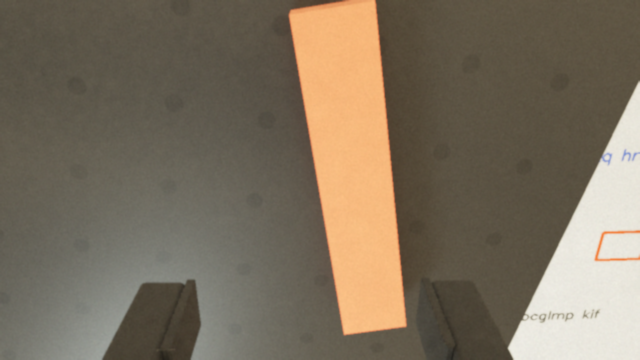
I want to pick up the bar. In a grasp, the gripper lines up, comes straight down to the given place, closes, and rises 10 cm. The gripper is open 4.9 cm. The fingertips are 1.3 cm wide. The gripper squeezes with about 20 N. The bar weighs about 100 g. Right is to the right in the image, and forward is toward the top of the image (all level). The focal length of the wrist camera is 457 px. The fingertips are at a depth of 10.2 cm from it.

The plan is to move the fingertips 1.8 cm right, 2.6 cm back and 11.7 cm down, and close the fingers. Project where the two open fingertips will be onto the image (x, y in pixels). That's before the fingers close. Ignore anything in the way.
[296, 182] and [398, 182]

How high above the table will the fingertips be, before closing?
1.0 cm

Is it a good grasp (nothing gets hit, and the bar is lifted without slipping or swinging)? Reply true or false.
true

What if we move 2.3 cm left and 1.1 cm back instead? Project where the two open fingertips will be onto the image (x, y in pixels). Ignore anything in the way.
[105, 341] and [316, 339]
